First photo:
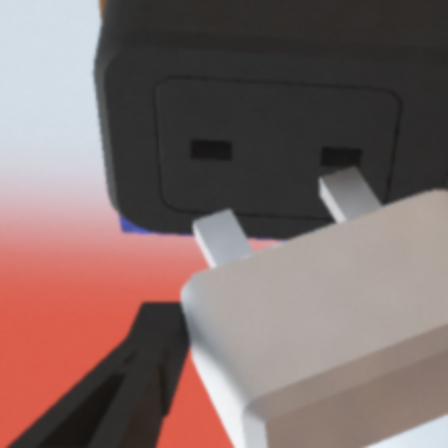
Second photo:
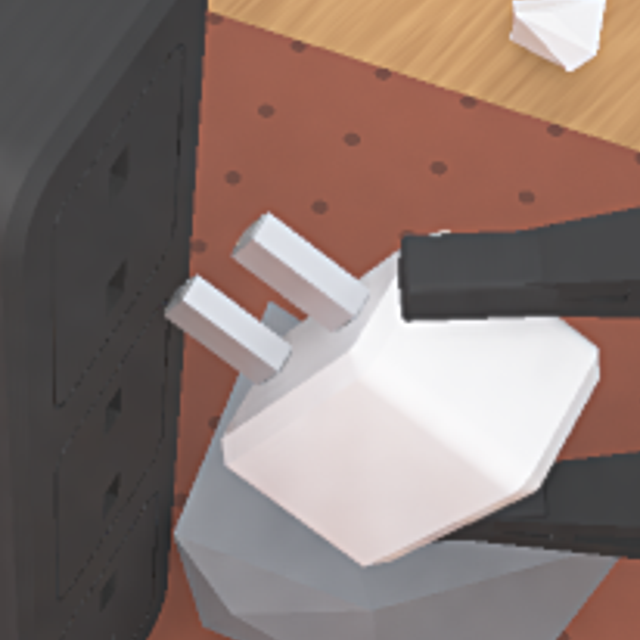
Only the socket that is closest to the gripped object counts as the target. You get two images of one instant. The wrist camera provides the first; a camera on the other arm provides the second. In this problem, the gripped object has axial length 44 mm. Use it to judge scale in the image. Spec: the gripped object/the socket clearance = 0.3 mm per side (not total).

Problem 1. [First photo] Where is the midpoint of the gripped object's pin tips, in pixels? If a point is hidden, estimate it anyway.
[275, 199]
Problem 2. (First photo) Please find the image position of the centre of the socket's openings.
[276, 153]
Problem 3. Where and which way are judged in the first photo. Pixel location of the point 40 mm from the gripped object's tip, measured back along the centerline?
[383, 384]
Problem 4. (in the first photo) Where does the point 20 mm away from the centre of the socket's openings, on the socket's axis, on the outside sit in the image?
[272, 243]
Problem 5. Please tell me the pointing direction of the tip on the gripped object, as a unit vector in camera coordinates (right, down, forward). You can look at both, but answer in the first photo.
[-0.43, -0.73, 0.53]
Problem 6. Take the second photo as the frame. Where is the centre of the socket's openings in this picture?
[117, 233]
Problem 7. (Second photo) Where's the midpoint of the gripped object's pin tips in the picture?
[211, 264]
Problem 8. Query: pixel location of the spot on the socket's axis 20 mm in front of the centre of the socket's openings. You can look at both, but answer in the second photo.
[262, 299]
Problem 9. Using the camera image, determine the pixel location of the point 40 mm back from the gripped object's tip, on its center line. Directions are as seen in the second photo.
[464, 455]
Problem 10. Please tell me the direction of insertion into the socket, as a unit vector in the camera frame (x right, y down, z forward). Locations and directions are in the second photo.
[-0.87, -0.44, 0.20]
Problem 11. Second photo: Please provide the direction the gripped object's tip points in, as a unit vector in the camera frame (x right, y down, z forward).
[-0.80, -0.56, -0.21]
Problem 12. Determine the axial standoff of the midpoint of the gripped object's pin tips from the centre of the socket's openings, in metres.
0.0121 m
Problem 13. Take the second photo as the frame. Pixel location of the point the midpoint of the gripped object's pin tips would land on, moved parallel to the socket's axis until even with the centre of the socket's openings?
[124, 224]
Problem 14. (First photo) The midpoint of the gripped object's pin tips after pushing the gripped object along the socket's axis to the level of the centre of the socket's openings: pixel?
[277, 146]
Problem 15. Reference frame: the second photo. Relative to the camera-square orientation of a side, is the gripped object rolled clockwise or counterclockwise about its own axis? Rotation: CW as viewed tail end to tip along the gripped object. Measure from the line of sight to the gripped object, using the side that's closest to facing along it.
Clockwise
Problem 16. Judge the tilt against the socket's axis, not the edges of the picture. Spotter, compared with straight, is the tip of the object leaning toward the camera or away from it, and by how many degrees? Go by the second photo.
Toward the camera, 22°
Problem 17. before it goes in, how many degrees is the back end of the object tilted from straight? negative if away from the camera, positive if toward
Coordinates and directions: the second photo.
-22°
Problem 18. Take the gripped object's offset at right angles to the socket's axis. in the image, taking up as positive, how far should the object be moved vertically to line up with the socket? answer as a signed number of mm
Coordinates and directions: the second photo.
-1.3 mm
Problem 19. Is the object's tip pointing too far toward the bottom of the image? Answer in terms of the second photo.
No
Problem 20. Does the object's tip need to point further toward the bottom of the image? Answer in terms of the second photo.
Yes
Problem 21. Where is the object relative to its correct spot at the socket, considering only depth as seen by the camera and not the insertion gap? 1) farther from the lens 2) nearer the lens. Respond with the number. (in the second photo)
1
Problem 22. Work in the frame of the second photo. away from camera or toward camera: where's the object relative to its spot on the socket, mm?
away from camera, 1.1 mm
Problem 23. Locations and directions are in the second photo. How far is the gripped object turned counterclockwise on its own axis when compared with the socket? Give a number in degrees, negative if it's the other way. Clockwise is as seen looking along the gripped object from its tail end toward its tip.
5
